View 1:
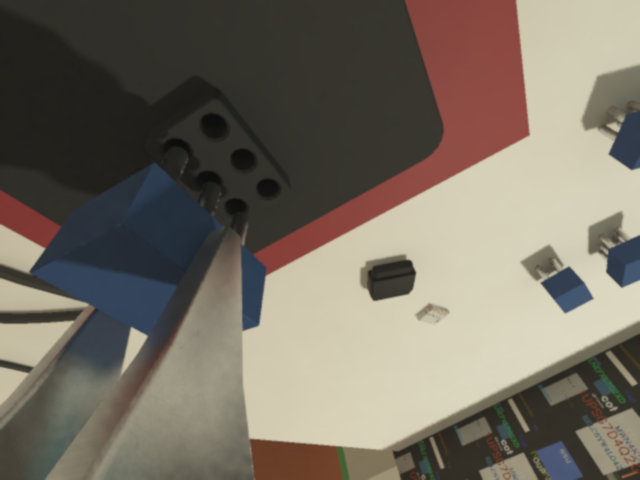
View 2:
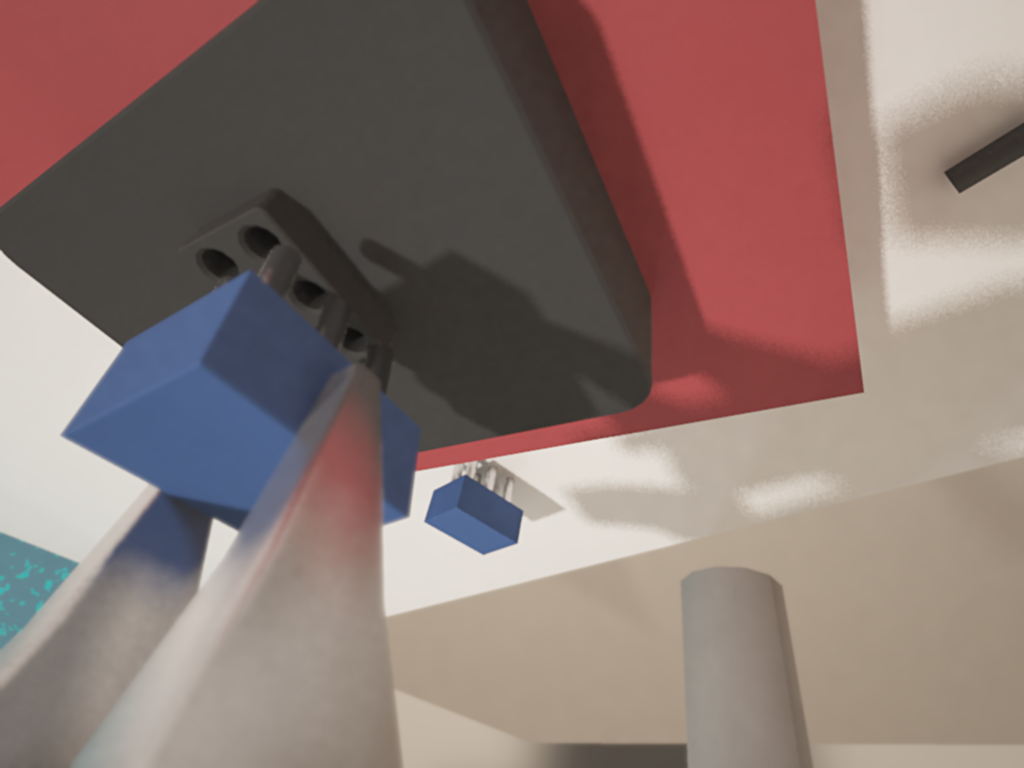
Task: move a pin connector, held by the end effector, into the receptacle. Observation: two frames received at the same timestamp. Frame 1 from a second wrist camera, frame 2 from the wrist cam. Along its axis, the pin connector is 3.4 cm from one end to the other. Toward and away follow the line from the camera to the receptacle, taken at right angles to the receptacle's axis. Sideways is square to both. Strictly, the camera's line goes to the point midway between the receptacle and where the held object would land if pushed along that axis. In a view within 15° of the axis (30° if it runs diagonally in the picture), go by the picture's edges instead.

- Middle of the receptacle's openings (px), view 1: (225, 171)
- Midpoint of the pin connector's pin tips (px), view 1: (195, 197)
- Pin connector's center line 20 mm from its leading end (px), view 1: (174, 252)
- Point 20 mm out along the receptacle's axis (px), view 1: (225, 217)
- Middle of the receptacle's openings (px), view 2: (287, 306)
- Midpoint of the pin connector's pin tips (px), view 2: (311, 322)
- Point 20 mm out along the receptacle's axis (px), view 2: (234, 382)
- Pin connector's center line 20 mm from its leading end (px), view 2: (280, 406)
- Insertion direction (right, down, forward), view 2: [0.17, -0.73, 0.67]
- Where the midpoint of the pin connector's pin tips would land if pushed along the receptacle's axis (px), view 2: (326, 299)
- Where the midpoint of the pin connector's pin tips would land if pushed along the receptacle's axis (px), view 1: (196, 183)
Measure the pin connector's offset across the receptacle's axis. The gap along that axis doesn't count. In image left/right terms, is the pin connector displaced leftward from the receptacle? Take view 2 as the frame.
No
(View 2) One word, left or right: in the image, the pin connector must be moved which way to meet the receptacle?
left
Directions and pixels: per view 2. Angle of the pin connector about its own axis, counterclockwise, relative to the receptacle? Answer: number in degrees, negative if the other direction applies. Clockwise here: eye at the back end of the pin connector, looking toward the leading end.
1
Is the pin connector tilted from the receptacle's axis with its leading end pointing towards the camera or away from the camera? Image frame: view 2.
Away
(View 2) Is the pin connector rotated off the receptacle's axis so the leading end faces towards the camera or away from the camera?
Away
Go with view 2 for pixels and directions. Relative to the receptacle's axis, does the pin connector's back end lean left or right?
Right
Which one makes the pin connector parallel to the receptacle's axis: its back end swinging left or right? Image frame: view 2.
Left
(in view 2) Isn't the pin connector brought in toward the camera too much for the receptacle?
Yes
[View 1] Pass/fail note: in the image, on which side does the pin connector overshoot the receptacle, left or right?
Left
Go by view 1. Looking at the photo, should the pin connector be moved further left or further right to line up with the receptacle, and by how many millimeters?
Further right, 7.6 mm
